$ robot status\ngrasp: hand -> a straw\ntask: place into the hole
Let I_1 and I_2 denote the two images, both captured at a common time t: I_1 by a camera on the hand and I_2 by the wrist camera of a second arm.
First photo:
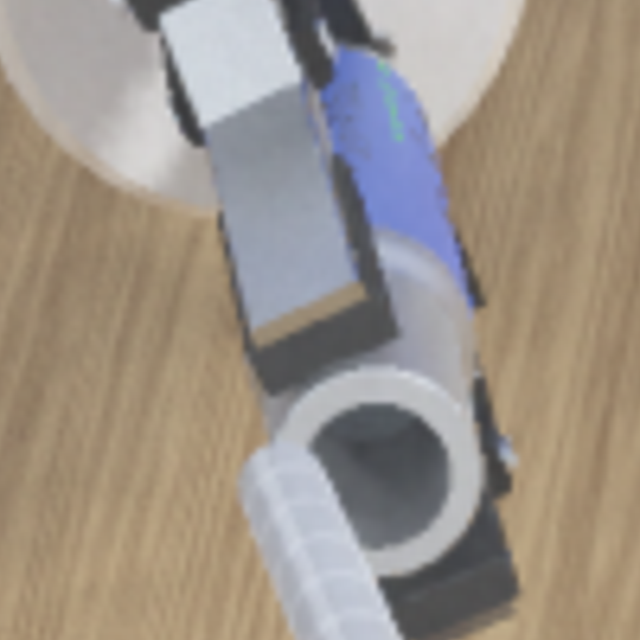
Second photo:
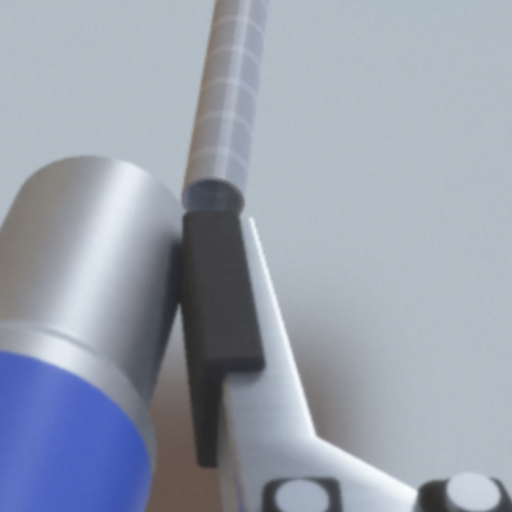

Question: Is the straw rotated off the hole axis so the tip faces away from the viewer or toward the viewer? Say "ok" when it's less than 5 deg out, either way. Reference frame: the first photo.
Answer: ok
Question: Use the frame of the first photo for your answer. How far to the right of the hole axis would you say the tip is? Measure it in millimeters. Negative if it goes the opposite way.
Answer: -10
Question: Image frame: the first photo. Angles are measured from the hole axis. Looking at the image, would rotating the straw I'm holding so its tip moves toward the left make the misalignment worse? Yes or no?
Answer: Yes
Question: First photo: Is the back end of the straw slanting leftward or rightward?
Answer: It slants rightward.
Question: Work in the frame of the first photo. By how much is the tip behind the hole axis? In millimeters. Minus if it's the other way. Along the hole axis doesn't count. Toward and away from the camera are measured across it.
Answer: -8
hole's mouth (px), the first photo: (376, 477)
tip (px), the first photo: (282, 486)
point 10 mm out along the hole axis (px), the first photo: (382, 516)
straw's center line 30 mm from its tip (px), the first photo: (339, 620)
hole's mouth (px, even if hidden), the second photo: (102, 233)
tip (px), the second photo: (212, 201)
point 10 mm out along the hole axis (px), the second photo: (120, 189)
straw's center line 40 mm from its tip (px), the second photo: (237, 32)
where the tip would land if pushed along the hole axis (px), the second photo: (188, 286)
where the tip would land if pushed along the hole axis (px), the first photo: (277, 411)
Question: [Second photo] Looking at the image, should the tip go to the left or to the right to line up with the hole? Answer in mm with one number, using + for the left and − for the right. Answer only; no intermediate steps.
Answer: 12
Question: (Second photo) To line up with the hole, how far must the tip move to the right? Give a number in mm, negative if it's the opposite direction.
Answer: -12
